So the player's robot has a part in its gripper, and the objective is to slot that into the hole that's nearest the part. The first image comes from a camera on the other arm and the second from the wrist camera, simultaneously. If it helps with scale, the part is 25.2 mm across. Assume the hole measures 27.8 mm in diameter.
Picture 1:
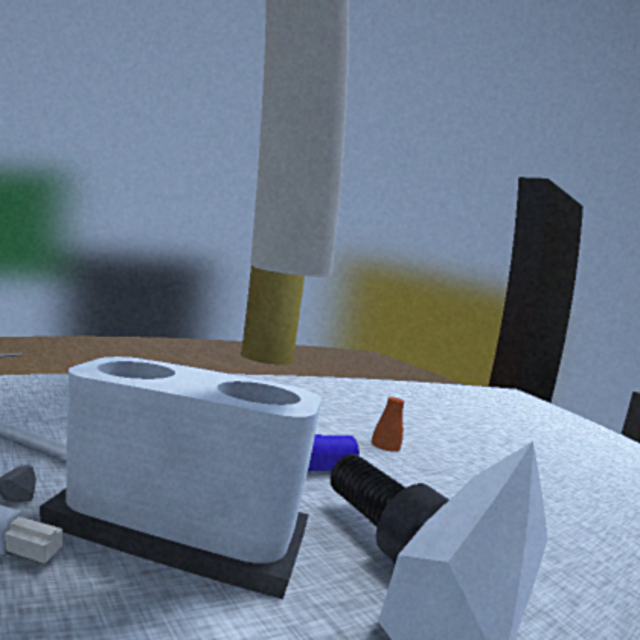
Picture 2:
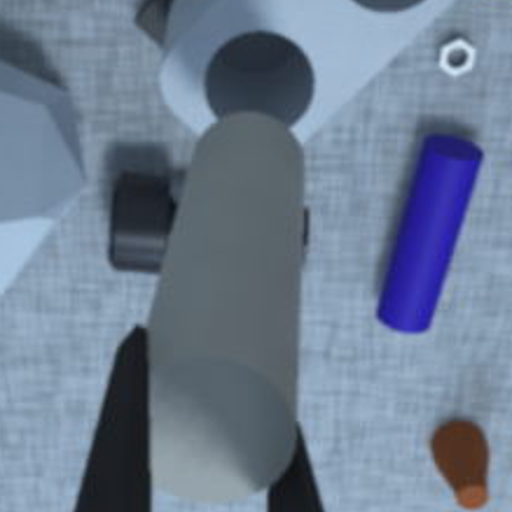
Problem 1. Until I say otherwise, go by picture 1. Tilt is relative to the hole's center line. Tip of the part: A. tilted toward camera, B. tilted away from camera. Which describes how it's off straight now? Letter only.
B

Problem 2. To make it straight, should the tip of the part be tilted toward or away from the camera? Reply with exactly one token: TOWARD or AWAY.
TOWARD

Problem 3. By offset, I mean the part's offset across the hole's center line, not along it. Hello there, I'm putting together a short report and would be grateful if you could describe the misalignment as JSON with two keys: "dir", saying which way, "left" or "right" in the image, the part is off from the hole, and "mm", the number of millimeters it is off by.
{"dir": "right", "mm": 5}

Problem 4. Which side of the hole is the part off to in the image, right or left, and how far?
Right, 5 mm

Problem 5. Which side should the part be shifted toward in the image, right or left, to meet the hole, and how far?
Left, 5 mm
